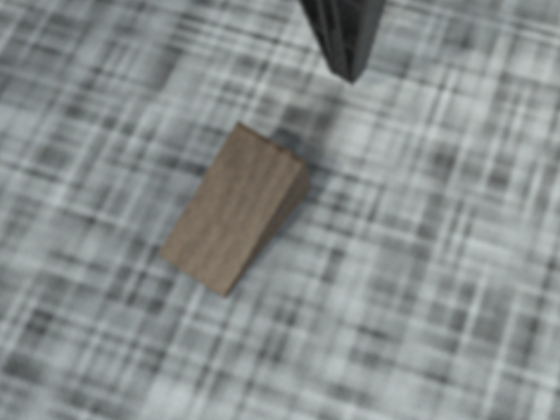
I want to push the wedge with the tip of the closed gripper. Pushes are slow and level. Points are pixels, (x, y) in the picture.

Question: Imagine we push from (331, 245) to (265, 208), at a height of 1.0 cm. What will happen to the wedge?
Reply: It slides along with almost no turn.
